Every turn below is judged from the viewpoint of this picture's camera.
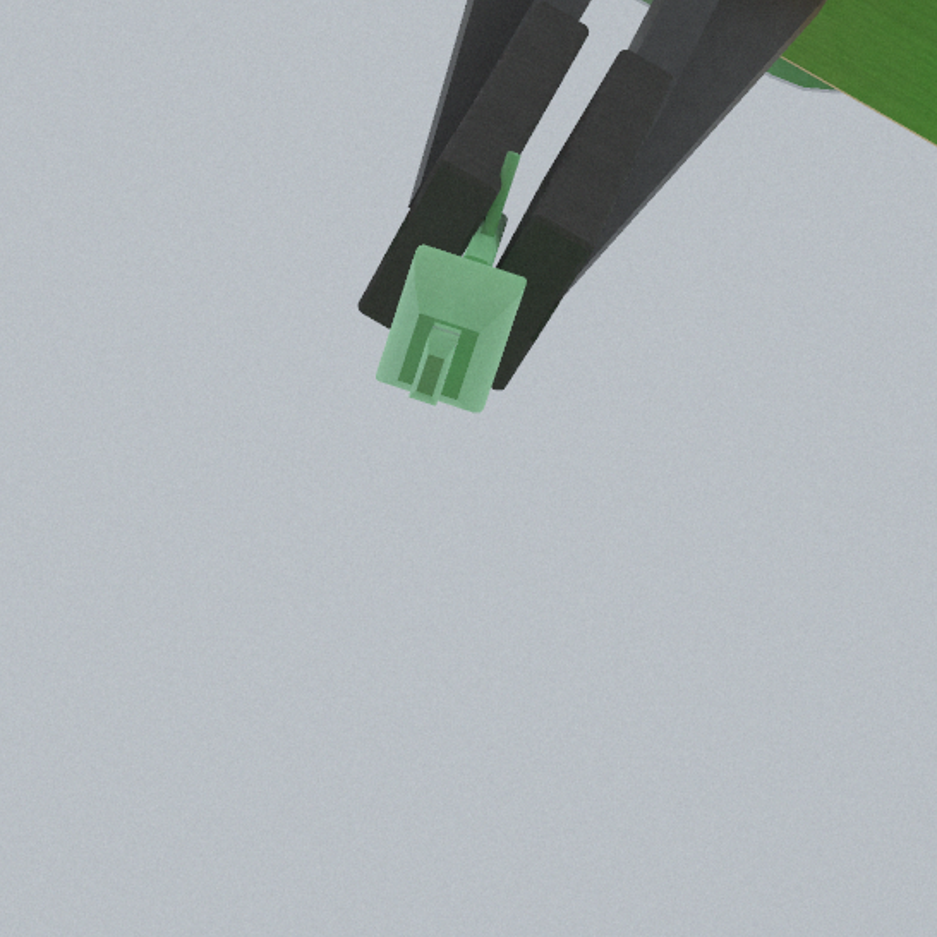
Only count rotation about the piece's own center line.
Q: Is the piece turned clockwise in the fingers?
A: No
